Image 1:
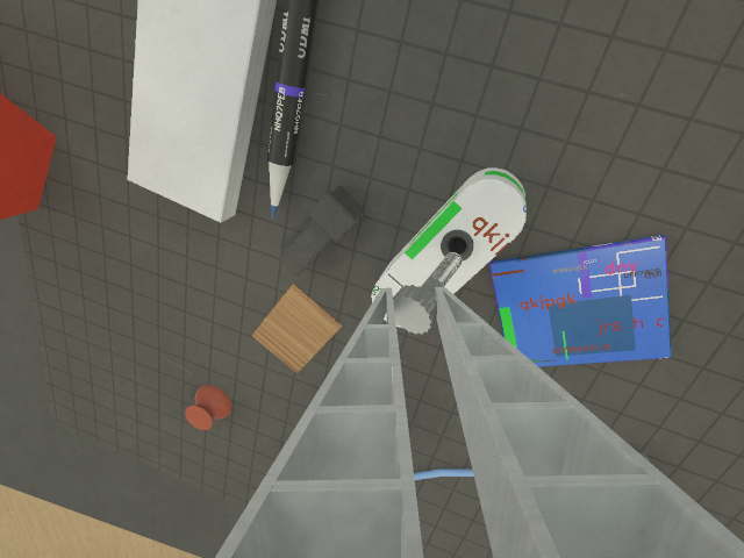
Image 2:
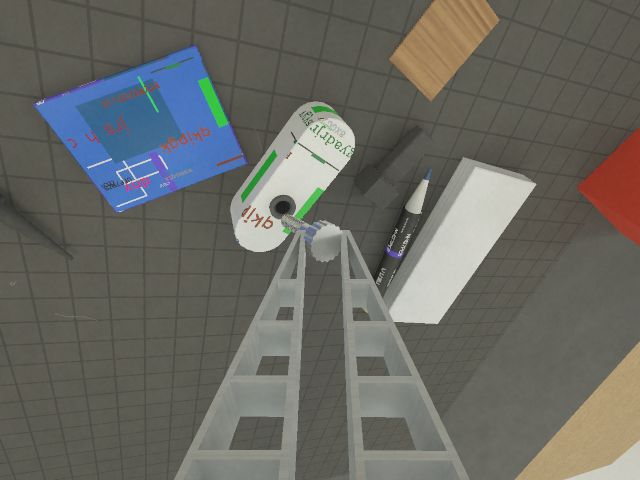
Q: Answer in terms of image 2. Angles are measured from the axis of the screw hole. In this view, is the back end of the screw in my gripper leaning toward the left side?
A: No

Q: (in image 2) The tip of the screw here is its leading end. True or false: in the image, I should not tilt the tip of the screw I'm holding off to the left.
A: True

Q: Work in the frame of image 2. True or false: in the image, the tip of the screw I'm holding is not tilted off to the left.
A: False

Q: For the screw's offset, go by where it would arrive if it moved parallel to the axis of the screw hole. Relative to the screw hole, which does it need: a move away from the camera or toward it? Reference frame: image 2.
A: away

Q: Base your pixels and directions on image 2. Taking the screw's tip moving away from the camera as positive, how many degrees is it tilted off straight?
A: 10°

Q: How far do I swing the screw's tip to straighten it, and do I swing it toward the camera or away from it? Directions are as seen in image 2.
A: 10°, toward the camera
